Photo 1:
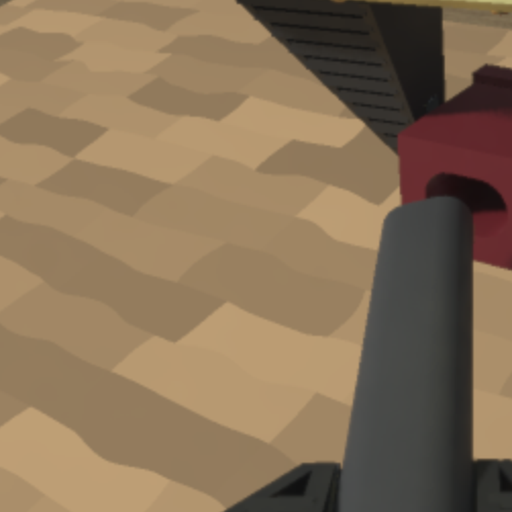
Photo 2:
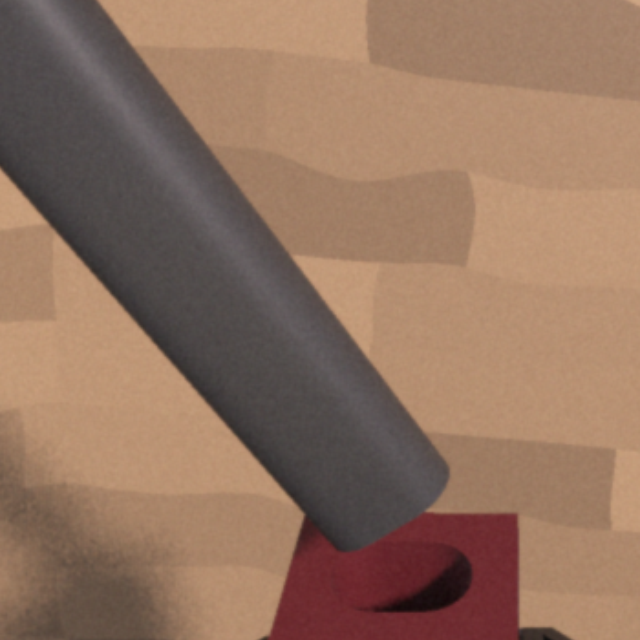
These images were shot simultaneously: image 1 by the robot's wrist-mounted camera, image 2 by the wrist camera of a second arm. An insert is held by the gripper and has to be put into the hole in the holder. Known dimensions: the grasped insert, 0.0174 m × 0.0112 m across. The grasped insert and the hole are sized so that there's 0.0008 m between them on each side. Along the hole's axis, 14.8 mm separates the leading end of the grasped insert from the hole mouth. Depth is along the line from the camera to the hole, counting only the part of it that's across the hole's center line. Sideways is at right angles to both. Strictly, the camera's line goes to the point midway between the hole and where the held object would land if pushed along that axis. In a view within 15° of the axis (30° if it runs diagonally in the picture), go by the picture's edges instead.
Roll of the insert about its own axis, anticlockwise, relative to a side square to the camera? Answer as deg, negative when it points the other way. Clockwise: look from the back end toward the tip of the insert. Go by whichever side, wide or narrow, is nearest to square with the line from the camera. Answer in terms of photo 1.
19
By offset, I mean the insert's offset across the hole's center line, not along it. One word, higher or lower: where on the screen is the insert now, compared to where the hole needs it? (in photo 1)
higher
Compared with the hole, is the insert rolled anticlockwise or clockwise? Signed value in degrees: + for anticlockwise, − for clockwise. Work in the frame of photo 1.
13
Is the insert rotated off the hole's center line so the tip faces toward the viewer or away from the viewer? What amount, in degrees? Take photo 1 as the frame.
21° away
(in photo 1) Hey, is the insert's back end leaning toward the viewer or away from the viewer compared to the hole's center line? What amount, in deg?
21° toward
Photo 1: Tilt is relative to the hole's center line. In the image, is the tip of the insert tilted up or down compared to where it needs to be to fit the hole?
up
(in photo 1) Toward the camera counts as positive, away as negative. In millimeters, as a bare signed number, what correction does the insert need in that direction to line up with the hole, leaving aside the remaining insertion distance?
-1.9
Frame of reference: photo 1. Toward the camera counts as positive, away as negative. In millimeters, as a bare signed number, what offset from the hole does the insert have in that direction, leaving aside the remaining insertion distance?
1.9
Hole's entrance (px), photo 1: (465, 205)
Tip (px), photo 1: (427, 226)
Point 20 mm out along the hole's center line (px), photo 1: (413, 250)
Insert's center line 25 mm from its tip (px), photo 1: (421, 298)
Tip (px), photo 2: (389, 503)
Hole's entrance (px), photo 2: (401, 575)
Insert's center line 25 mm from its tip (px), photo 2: (268, 354)
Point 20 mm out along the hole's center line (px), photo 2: (390, 458)
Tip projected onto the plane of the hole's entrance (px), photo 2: (398, 589)
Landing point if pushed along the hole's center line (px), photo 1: (466, 194)
